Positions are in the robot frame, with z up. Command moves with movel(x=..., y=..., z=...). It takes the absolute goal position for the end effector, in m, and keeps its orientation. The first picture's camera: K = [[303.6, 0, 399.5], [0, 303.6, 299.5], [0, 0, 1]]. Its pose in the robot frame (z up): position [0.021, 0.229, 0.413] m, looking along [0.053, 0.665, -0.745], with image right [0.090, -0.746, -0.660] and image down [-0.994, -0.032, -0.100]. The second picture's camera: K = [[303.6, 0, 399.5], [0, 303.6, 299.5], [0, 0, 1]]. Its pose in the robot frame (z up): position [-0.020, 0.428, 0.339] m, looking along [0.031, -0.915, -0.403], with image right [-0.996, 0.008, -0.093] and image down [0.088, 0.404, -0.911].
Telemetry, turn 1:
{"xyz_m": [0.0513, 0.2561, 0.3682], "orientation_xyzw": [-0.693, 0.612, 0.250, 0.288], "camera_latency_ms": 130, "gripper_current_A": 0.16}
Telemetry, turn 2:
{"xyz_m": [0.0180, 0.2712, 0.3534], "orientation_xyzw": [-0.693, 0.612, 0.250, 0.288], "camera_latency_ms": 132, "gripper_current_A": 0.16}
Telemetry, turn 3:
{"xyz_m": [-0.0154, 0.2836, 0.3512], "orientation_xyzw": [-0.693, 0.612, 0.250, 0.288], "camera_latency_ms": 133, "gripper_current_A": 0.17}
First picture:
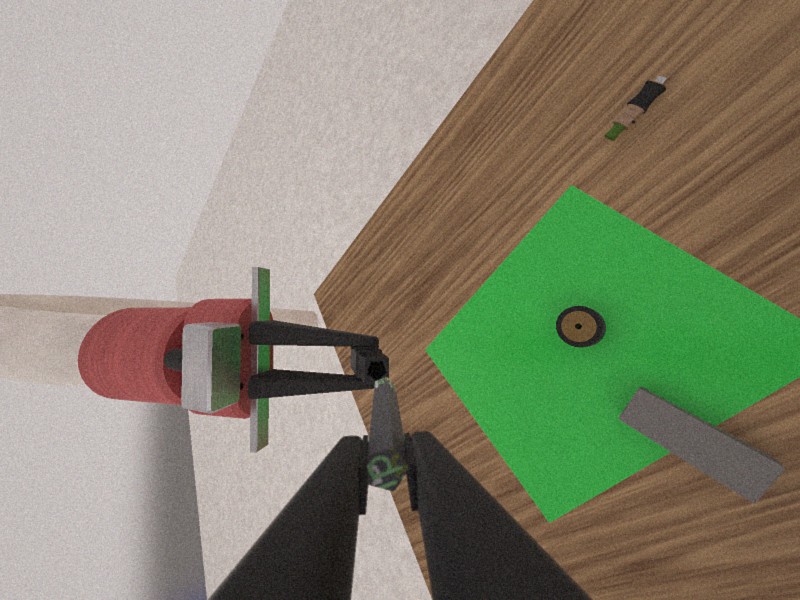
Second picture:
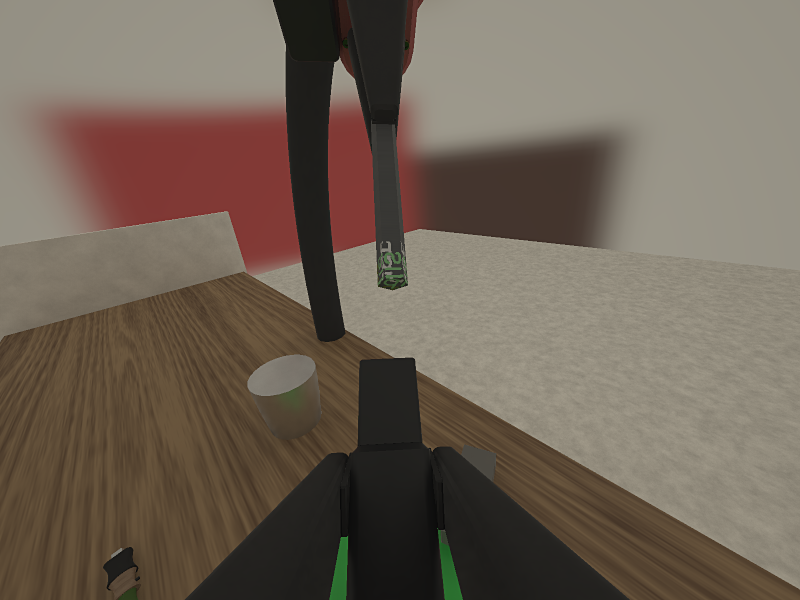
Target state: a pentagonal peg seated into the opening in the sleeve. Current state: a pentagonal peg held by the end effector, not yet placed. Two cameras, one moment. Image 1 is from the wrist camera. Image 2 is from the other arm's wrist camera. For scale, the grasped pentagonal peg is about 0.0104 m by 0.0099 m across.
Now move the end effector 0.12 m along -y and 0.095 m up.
movel(x=-0.0154, y=0.1636, z=0.4462)
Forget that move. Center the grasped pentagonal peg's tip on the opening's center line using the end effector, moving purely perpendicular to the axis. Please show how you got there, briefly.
Now at [-0.0154, 0.2836, 0.3512]
Move by [0.0031, -0.0011, -0.0018]
x: -0.0154 + 0.0031 = -0.0123
y: 0.2836 - 0.0011 = 0.2825
z: 0.3512 - 0.0018 = 0.3494
Final answer: movel(x=-0.0123, y=0.2825, z=0.3494)
